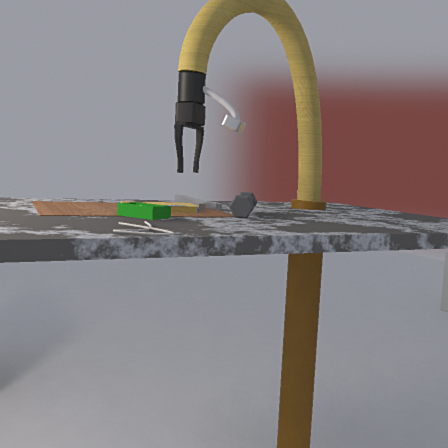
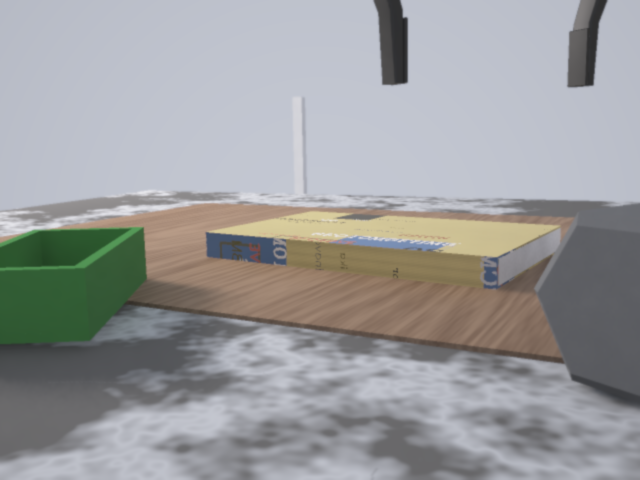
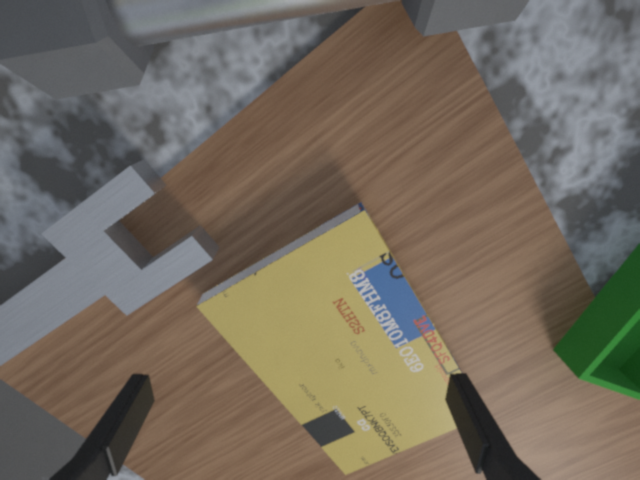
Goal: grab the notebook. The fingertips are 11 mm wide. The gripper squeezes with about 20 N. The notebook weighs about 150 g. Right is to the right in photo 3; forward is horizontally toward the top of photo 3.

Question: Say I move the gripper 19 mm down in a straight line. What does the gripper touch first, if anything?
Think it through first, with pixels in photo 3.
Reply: Path of the gripper's tip: (300, 386) to (302, 348)
Height above the table: 81 mm to 62 mm
Nothing is in the way.
Answer: Nothing
